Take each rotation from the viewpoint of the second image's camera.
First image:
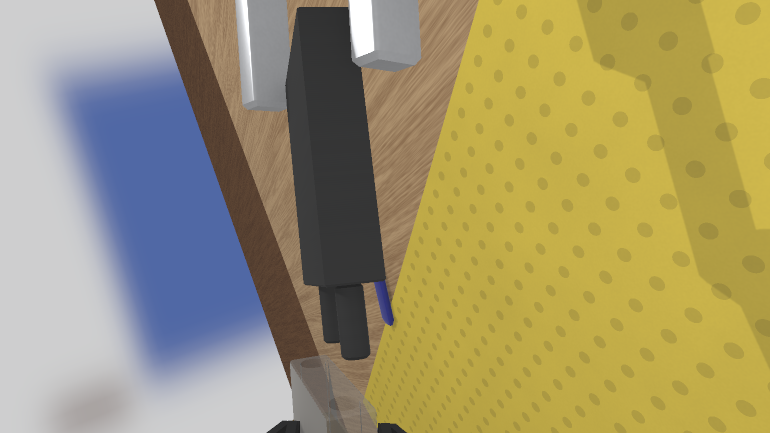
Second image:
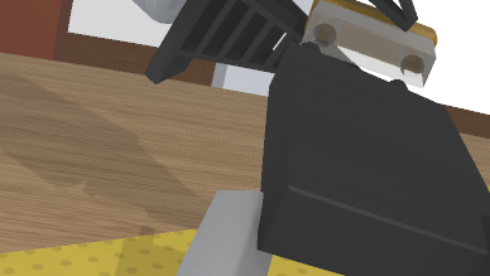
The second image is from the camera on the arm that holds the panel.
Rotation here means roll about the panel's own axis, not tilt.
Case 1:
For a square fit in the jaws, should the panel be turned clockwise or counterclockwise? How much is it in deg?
Counterclockwise, 28 degrees

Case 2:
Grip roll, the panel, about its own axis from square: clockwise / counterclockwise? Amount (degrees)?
Clockwise, 28 degrees
